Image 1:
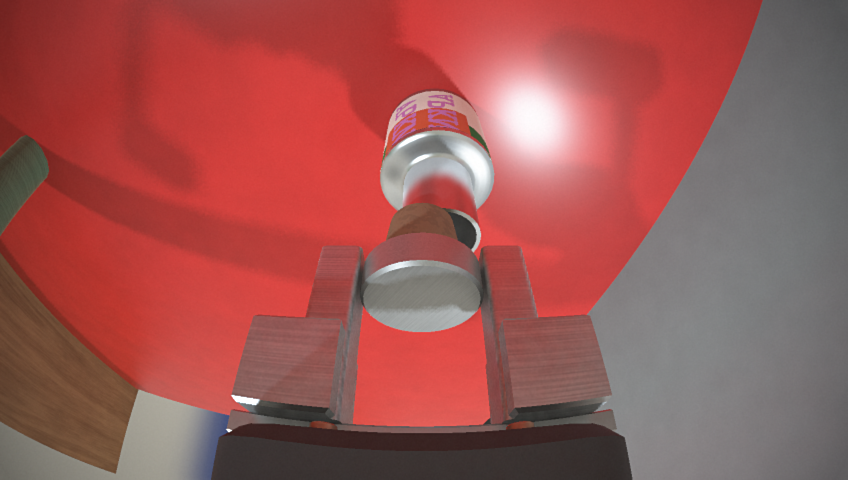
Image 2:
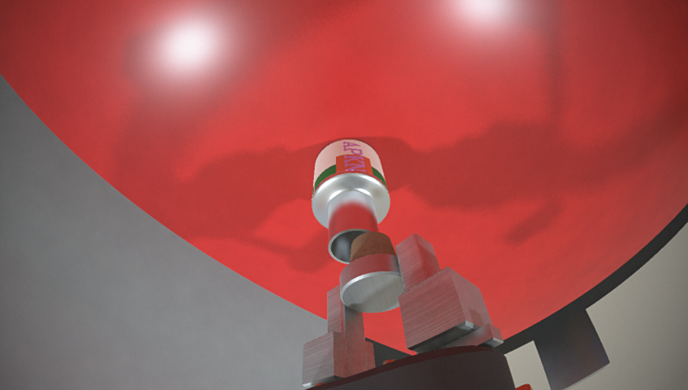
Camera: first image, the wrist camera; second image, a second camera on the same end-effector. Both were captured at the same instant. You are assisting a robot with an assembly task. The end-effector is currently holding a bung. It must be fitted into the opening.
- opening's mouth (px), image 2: x=354, y=247
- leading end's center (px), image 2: x=371, y=246
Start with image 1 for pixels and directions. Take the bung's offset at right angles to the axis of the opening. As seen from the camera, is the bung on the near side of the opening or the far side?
near
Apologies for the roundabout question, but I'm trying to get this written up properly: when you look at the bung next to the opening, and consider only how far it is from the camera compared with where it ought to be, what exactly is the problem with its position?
It's too close to the camera
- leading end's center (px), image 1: x=421, y=227
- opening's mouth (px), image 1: x=440, y=238
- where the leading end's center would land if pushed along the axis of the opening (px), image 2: x=371, y=245
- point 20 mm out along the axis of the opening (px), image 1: x=443, y=283
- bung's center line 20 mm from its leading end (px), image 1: x=421, y=272
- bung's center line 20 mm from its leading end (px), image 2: x=375, y=276
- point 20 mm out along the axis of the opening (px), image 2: x=357, y=277
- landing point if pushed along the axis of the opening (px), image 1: x=421, y=226
